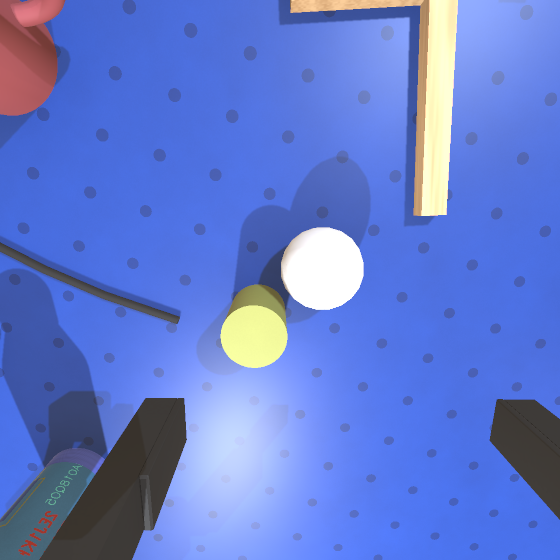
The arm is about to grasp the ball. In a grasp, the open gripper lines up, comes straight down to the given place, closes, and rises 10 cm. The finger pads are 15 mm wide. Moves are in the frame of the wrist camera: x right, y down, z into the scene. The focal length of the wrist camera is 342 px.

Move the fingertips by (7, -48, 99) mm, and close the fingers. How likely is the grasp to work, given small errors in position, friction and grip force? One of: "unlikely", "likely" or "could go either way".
could go either way

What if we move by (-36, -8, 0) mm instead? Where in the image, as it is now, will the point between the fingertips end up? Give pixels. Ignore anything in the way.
(224, 395)

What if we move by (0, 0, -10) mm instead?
(345, 433)

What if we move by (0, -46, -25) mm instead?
(358, 269)

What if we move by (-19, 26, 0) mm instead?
(279, 503)
